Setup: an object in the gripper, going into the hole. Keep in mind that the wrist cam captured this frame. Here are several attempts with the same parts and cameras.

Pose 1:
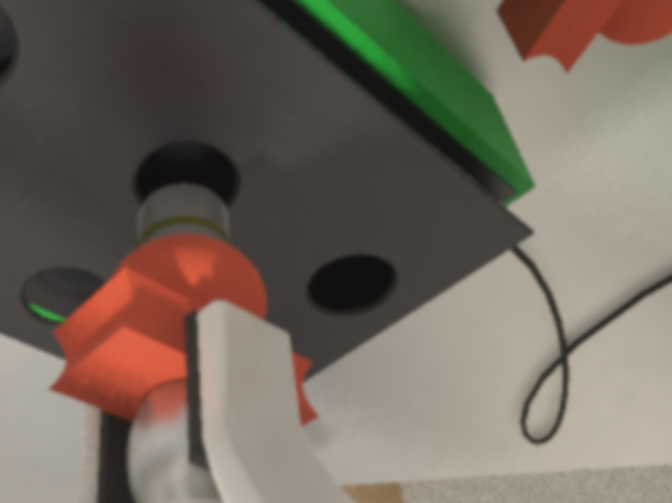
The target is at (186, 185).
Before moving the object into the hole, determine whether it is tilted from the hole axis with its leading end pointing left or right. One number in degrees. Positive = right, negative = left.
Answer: +1
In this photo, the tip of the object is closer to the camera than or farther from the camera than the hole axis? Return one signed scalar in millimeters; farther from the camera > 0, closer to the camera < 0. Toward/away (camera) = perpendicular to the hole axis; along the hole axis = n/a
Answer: +2
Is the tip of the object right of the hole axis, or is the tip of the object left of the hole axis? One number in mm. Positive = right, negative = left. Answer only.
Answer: -1
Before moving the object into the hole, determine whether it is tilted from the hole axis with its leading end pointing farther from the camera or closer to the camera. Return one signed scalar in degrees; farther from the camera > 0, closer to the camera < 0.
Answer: -1

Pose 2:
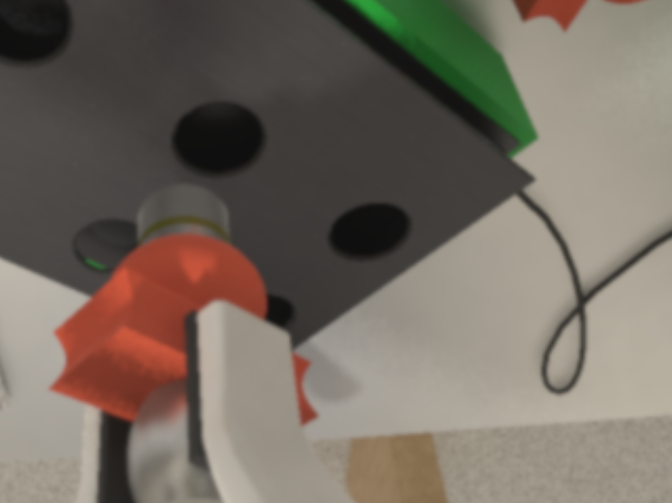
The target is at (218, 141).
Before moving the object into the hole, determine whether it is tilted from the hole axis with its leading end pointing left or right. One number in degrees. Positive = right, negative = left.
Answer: 0
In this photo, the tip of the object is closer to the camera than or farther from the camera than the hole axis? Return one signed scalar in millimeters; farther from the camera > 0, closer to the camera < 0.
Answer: -7
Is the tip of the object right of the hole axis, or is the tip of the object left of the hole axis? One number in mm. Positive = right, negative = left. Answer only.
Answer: -8
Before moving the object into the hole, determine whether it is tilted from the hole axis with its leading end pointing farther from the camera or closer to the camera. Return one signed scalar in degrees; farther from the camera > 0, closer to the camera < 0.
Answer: 0

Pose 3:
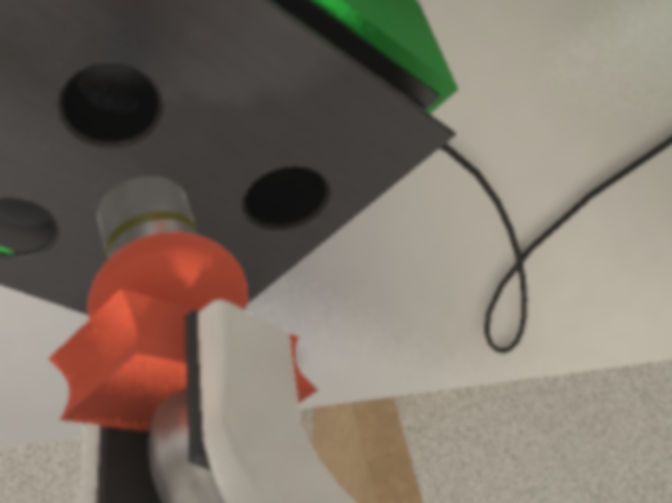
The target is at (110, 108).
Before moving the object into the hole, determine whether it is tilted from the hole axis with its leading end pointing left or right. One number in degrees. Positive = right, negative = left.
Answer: -8
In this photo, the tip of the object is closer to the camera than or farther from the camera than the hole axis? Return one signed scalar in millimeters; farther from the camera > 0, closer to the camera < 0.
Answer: +3
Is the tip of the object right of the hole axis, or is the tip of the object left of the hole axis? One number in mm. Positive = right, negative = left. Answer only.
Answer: +4
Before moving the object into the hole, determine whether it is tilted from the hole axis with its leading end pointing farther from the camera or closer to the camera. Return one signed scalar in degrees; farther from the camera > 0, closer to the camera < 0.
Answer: -4

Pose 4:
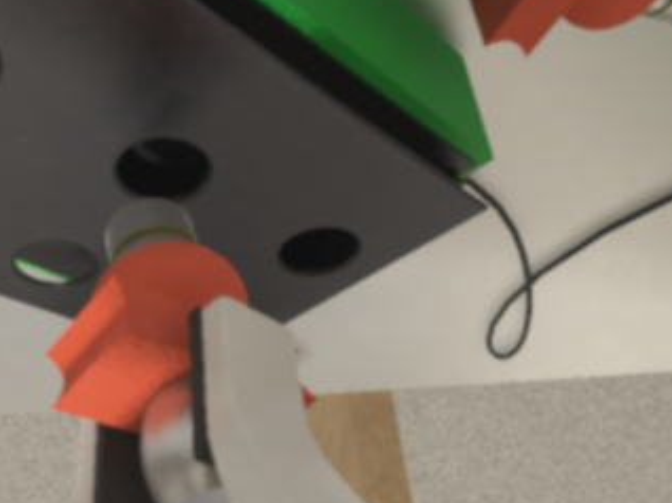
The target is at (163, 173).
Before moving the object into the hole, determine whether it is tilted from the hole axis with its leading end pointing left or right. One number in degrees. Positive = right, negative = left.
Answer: -8
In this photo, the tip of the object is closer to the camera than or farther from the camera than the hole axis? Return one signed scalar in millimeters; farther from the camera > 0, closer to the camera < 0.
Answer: -4
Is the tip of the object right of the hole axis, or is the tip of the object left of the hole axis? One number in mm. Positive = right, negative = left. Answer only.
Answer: -3
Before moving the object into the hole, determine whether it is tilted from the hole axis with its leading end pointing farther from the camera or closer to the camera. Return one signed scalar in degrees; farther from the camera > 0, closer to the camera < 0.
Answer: +12

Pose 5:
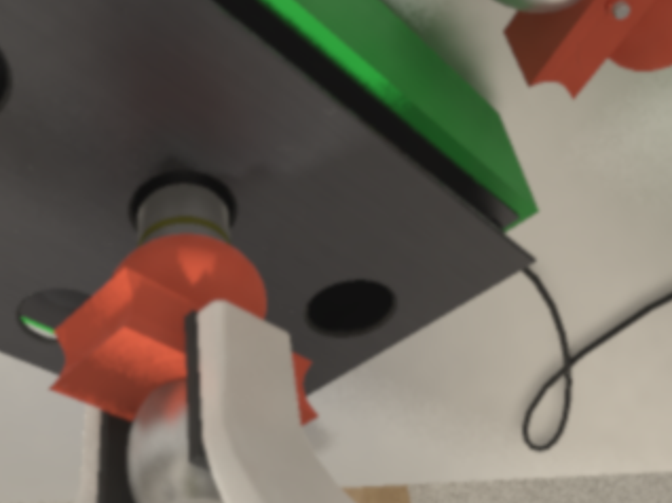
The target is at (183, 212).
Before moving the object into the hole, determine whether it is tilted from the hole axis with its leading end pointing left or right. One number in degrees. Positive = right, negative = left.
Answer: 0
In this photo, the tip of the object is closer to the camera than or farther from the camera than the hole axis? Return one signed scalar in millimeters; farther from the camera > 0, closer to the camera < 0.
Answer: 0
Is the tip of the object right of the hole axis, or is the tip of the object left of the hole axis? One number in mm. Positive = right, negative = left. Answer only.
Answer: 0
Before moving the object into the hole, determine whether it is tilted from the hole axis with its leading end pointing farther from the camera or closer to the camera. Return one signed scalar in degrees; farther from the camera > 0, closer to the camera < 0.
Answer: 0

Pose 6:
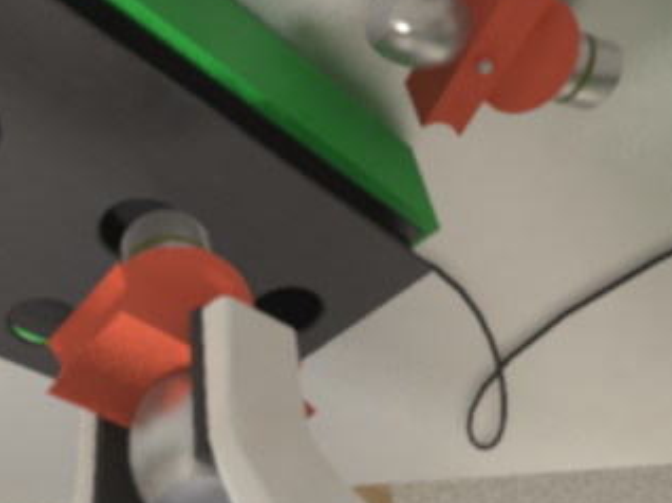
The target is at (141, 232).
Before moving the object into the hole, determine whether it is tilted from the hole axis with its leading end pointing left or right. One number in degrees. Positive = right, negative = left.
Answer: -3
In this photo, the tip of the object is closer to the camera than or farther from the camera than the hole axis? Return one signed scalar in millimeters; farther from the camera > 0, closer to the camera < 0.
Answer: -20
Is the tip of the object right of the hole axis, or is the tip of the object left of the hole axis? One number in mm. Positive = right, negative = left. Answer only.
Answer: +5
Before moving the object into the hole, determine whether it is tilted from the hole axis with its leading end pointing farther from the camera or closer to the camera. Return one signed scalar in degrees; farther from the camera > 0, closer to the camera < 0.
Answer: +7

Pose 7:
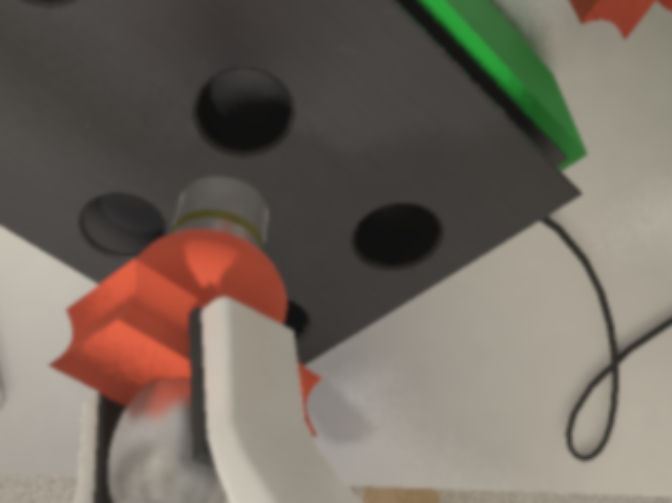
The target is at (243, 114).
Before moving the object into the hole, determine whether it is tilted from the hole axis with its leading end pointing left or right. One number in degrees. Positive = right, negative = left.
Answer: +6
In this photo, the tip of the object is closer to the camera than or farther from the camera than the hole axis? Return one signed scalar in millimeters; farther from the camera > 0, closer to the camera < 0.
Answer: +4
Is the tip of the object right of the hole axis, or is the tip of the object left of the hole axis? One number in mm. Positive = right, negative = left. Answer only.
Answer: -3
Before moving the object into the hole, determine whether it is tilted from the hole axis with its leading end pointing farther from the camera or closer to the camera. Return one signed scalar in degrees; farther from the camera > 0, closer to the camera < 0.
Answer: -7

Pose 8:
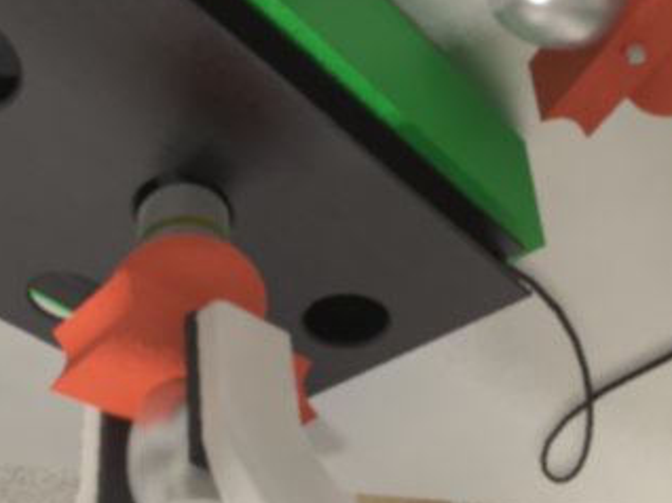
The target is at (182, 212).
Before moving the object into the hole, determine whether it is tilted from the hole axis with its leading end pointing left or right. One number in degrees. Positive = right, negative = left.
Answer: -8
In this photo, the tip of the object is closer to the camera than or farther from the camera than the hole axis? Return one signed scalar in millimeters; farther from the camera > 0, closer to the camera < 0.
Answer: -5
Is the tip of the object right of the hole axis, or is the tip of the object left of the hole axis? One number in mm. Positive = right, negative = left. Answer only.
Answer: 0
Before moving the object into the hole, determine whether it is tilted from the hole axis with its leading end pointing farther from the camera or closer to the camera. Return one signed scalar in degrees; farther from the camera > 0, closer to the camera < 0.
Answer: +2
